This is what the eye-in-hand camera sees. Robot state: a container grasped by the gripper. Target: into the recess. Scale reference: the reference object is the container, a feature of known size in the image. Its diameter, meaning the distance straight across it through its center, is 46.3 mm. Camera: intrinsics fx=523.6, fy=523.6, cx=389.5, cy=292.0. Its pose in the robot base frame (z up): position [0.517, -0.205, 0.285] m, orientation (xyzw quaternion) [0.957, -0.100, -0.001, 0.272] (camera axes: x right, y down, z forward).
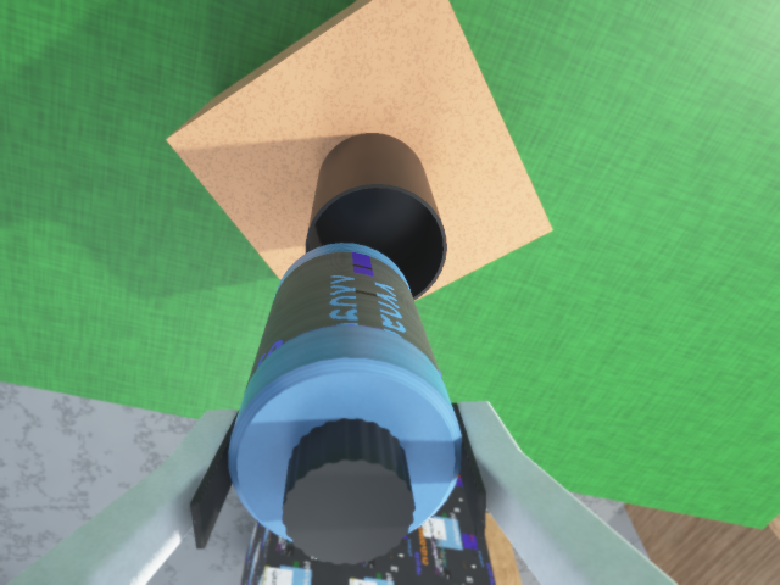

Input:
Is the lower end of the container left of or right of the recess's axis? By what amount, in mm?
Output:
11.6 mm left
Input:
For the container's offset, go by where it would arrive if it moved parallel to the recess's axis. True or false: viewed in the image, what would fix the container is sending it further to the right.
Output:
True
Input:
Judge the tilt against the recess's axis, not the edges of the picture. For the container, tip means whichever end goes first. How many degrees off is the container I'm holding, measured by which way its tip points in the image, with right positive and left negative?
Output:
-2°
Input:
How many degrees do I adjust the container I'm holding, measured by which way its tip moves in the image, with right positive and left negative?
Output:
2°
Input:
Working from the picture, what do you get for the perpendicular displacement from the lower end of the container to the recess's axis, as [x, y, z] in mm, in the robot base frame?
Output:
[13.9, 9.4, 0.0]
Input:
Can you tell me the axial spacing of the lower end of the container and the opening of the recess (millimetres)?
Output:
17.1
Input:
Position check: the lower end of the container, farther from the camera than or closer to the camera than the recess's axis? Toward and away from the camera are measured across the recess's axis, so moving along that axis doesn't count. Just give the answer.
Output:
farther
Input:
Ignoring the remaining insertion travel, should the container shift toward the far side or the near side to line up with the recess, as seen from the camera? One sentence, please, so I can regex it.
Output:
It should shift toward the near side.
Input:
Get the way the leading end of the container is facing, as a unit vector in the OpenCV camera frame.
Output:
[-0.09, -0.36, 0.93]
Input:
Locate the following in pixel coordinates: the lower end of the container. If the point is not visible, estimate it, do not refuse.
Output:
[344, 306]
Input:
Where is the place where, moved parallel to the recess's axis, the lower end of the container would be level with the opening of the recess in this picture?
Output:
[345, 281]
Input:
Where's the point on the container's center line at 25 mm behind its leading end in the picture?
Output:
[344, 338]
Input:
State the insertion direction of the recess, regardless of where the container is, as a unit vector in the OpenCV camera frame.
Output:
[-0.05, -0.52, 0.85]
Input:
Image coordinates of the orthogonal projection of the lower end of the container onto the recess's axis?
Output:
[378, 275]
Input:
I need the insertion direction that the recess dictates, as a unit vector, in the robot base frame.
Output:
[0.00, 0.00, -1.00]
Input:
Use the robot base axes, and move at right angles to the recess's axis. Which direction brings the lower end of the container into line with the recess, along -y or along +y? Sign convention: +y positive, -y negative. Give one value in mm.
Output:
9.4
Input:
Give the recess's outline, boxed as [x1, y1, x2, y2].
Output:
[309, 188, 443, 307]
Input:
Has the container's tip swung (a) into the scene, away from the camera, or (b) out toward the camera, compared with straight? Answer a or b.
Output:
a
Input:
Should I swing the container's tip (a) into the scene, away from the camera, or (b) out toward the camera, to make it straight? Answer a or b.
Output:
b
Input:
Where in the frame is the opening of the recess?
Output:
[376, 252]
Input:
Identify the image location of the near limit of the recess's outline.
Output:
[377, 187]
